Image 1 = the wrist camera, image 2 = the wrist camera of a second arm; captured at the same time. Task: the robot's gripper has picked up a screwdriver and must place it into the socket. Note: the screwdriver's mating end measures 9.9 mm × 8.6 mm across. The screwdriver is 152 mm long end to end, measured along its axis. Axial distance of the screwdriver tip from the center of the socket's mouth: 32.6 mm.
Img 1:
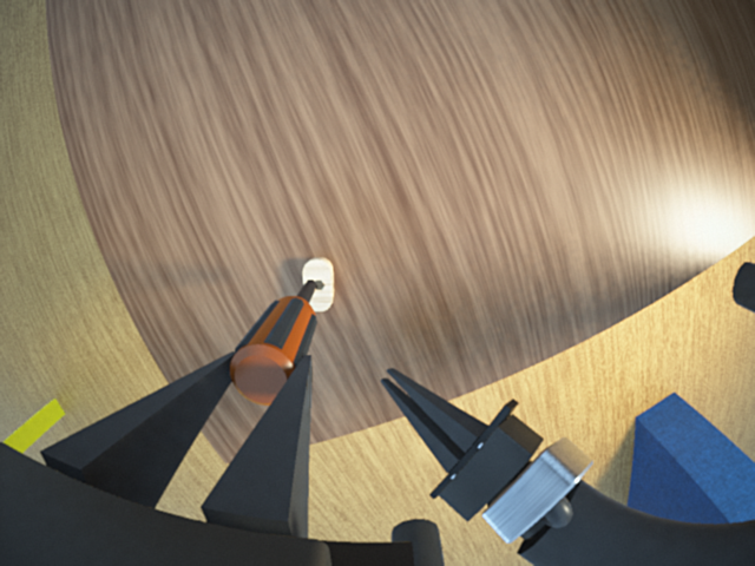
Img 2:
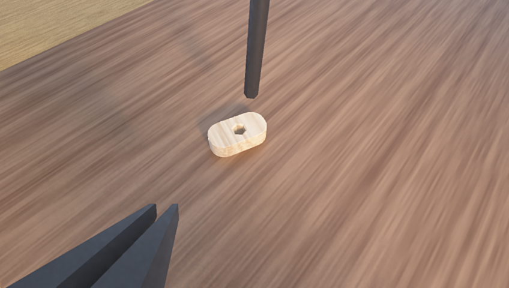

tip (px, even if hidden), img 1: x=311, y=284
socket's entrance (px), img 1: x=318, y=285
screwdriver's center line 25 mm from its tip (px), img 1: x=306, y=293
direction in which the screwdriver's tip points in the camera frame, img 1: [-0.06, -0.23, 0.97]
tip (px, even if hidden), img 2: x=250, y=94
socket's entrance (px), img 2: x=239, y=129
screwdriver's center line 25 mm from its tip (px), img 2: x=253, y=66
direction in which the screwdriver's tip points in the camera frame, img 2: [-0.08, 0.55, 0.83]
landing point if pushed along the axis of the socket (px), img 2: x=250, y=124
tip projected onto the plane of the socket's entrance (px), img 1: x=317, y=274
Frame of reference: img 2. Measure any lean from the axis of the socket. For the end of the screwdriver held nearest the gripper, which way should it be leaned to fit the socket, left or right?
left
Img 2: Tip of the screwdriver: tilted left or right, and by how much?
Left by 3°
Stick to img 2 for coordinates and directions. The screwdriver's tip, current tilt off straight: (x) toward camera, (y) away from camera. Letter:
y
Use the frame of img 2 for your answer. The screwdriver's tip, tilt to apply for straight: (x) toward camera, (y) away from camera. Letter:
x
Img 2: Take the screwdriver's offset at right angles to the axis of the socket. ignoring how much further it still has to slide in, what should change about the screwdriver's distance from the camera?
make it closer
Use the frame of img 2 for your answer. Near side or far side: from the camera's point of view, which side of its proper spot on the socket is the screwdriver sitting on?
Far side
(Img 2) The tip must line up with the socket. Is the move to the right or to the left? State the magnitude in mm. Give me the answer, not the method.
8.8 mm left
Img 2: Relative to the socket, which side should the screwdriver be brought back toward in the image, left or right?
Left
